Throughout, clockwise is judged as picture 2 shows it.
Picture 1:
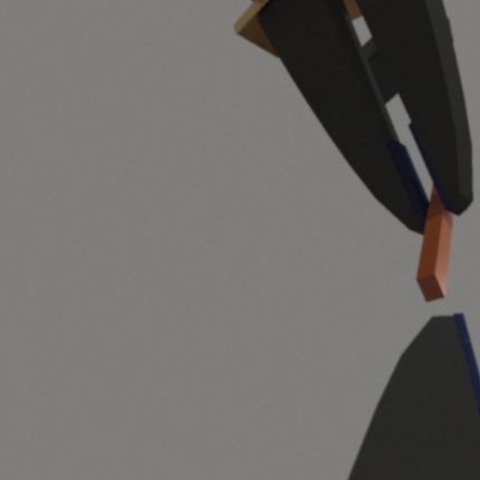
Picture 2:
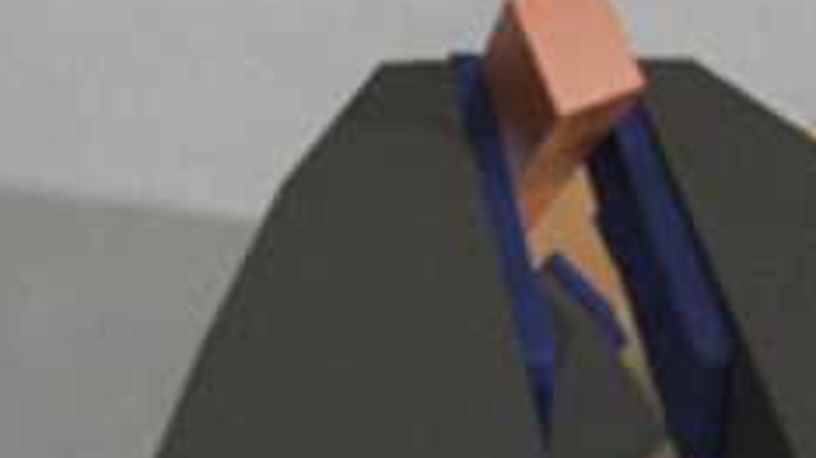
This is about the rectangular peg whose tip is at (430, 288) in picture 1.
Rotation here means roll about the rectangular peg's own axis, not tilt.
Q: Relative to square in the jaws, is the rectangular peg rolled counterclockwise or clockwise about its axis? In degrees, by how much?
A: Counterclockwise, 20°
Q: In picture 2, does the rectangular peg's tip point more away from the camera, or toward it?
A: Away
